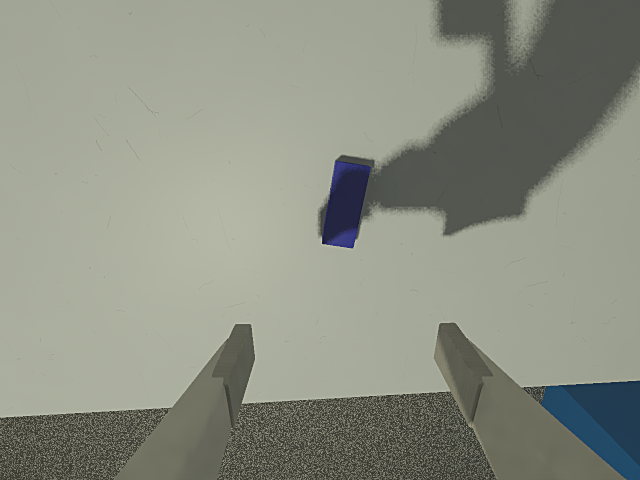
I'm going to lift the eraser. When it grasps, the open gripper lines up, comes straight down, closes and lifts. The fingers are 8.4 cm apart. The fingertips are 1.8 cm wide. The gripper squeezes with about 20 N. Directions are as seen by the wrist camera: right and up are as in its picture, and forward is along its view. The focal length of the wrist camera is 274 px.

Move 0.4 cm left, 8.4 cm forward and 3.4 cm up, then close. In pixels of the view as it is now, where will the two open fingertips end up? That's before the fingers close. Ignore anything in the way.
(275, 256) and (384, 255)

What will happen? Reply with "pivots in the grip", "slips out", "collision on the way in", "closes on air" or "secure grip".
slips out

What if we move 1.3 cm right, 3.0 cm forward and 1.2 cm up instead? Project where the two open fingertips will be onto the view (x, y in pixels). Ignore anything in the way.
(288, 301) and (435, 301)

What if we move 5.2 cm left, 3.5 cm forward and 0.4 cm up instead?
(180, 312) and (322, 311)
